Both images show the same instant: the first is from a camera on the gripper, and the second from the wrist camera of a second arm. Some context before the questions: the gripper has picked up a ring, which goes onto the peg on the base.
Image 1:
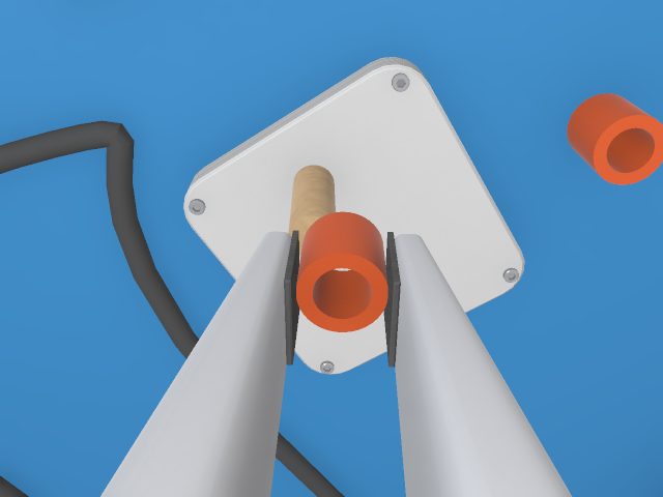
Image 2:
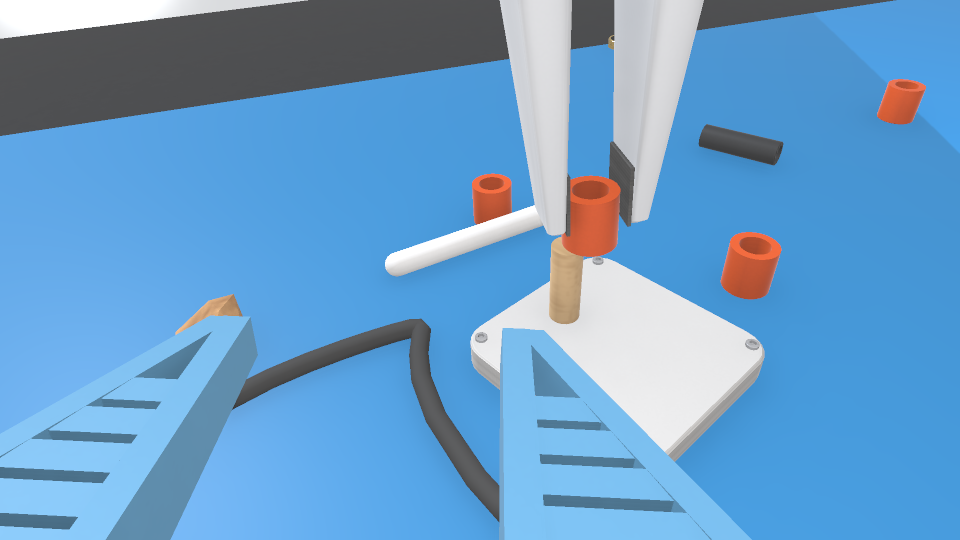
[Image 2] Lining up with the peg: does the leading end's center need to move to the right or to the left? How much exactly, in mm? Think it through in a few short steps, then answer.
Leading end at (589, 241), peg at (567, 245)
Gap along the axis ≈ 1.7 mm
Pushed straight on, it lands at (589, 245)
Its miss has a component of 21.4 px to the right
Scale that way ≈ 3.22 px/mm
Offset = 21.4 / 3.22 = 6.6 mm
Answer: 6.6 mm left

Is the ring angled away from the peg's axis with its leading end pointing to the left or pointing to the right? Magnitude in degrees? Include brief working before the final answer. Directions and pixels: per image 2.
Leading end at (589, 241)
10 mm back along its center line: (590, 214)
If it were straight, that would be at (591, 214)
The difference has a component of 1.5 px to the left
At about 3.36 px/mm, that's 1.5 / 3.36 = 0.4 mm
Its tail end leans asin(0.4 / 10) = 2° that way, so its leading end points to the right
Answer: 2 deg right

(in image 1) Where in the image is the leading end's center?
(342, 248)

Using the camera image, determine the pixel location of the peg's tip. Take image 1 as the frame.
(312, 237)

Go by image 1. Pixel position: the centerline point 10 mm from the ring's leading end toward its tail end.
(342, 271)

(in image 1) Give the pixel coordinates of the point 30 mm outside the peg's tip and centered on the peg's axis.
(310, 320)

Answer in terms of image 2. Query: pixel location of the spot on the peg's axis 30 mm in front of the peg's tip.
(572, 160)

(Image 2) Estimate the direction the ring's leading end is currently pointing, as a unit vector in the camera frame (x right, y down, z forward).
[0.09, 0.81, 0.59]

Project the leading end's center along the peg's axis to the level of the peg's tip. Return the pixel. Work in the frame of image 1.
(342, 244)
